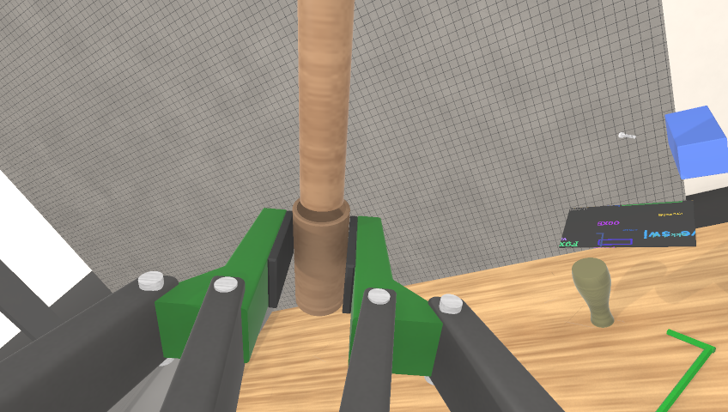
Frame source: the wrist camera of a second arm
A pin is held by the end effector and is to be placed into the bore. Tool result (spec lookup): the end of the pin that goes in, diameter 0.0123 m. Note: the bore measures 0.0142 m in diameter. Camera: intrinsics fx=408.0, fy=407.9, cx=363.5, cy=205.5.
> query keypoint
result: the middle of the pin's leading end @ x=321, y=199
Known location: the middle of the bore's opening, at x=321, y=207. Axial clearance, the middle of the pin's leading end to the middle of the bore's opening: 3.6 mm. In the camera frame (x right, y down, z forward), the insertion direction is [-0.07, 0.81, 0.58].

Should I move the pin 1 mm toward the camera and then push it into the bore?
Not yet. That move goes the wrong way. Tilt the pin's tail end 3° toward the camera, pivoting on its tip. Move the pin 1 mm away from the camera. Then guide it straight in.

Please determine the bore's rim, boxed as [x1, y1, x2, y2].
[296, 193, 345, 222]

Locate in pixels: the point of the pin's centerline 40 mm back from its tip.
x=325, y=52

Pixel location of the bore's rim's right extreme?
x=345, y=207

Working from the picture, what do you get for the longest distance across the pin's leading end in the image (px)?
44 px

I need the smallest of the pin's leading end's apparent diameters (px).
23 px

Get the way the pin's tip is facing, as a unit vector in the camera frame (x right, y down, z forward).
[-0.07, 0.84, 0.54]

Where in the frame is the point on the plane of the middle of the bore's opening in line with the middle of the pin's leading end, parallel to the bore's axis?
x=321, y=209
